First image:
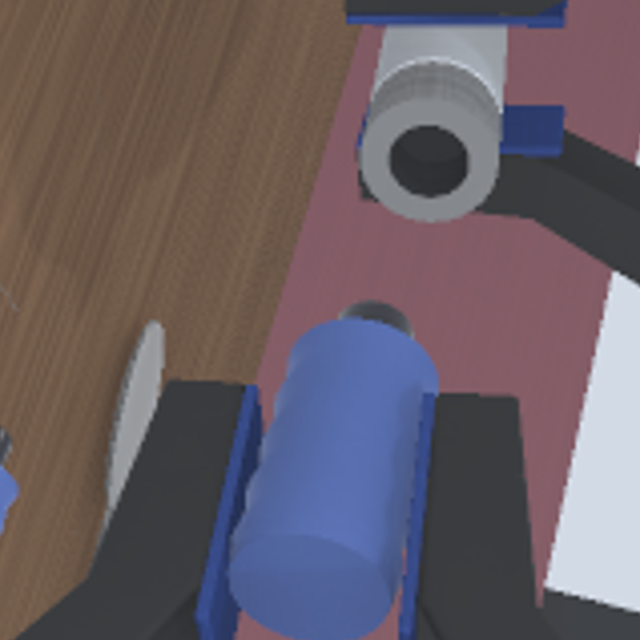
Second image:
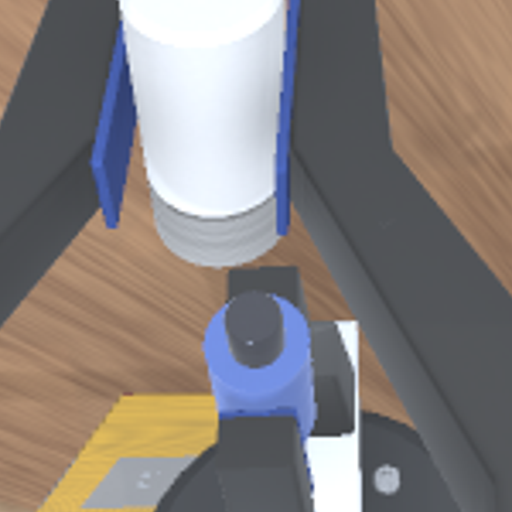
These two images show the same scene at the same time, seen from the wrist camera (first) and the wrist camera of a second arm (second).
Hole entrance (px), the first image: (429, 162)
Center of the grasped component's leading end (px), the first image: (375, 331)
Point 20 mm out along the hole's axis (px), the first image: (413, 275)
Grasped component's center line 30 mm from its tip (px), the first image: (311, 582)
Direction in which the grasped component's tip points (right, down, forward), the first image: [0.15, -0.70, 0.70]
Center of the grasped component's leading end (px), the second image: (252, 316)
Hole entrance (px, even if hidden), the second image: (222, 209)
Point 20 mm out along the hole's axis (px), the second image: (232, 312)
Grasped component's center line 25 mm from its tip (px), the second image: (266, 402)
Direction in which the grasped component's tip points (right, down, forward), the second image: [-0.02, -0.66, -0.75]
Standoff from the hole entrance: 25.8 mm
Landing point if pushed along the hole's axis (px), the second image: (243, 186)
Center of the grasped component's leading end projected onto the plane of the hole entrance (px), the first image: (399, 179)
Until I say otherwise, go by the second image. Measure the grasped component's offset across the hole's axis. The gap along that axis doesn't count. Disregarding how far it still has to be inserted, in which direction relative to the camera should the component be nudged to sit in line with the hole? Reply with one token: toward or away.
toward
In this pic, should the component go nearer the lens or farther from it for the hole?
Nearer
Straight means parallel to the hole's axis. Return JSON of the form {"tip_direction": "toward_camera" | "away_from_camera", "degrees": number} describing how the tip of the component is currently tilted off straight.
{"tip_direction": "toward_camera", "degrees": 3}
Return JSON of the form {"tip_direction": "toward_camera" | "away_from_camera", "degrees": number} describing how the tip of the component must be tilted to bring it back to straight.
{"tip_direction": "away_from_camera", "degrees": 3}
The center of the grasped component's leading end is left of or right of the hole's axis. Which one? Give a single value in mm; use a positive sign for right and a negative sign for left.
2.4
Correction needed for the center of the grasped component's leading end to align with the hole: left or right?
Left
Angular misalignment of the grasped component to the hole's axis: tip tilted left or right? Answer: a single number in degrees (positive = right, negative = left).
-2
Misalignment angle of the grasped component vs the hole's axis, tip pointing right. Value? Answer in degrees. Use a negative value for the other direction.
-2
